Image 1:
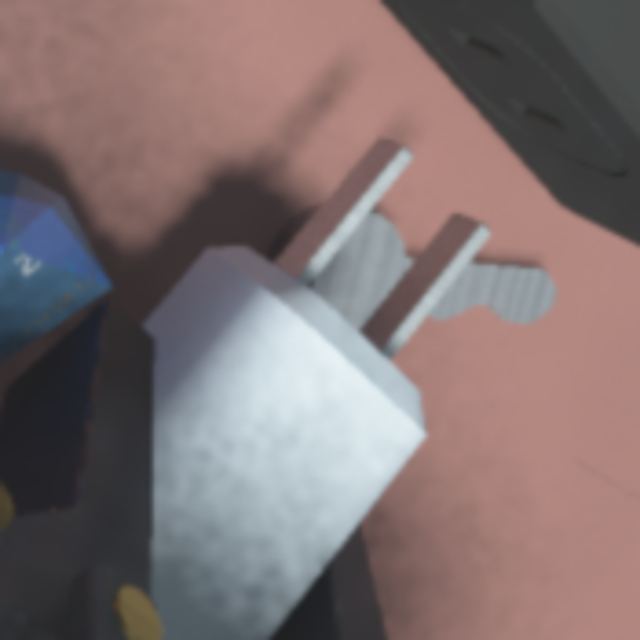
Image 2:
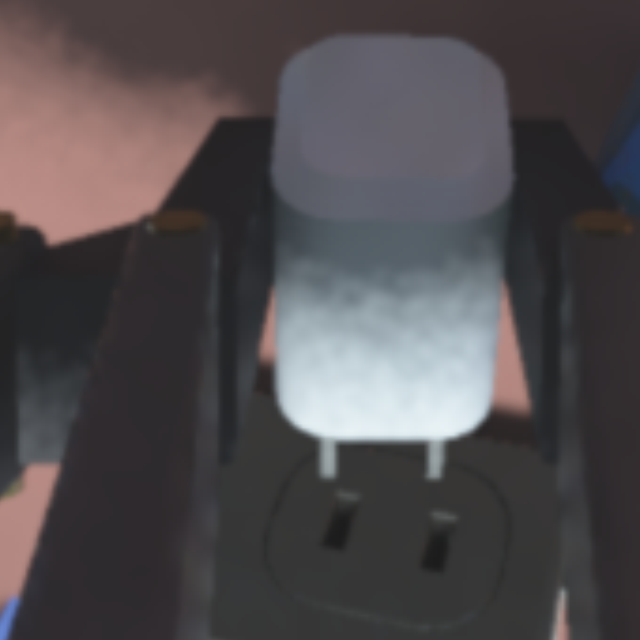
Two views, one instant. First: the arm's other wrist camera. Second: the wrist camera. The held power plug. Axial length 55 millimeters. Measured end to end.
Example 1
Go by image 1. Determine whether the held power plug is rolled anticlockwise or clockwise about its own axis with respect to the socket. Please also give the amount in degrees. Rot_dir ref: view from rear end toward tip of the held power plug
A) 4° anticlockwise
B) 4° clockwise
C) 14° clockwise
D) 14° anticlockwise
D
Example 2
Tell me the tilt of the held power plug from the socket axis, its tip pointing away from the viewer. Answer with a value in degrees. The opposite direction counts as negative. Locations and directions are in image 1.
1
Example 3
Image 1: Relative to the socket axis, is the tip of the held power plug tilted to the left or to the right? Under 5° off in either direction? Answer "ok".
ok
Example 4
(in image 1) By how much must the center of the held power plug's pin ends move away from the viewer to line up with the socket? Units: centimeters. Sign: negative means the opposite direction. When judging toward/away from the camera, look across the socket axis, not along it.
-0.1
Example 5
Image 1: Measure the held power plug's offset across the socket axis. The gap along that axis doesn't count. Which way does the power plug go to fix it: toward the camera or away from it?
Toward the camera, 1 mm.
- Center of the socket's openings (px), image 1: x=509, y=81
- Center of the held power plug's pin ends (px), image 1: x=435, y=182
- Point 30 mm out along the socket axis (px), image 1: x=337, y=298
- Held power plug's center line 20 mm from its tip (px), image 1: x=318, y=328
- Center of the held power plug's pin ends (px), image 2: x=381, y=456
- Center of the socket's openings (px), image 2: x=388, y=531
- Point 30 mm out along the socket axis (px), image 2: x=389, y=367
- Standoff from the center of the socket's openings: 1.4 cm
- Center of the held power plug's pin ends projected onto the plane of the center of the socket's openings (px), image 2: x=381, y=527
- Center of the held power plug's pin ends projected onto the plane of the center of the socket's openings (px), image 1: x=511, y=86
